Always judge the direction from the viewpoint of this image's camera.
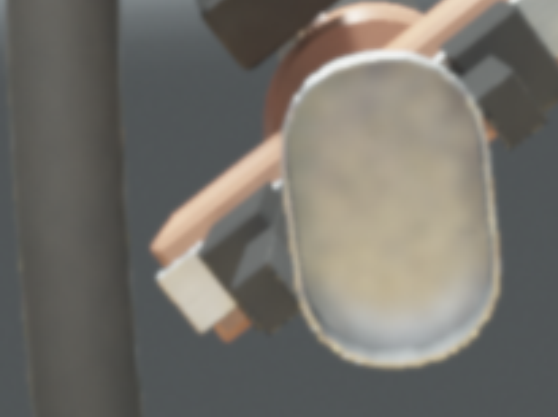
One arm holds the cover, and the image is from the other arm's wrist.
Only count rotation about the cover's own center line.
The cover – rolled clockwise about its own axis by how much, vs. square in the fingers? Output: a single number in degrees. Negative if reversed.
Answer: 31
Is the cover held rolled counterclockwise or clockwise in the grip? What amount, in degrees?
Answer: clockwise, 31 degrees
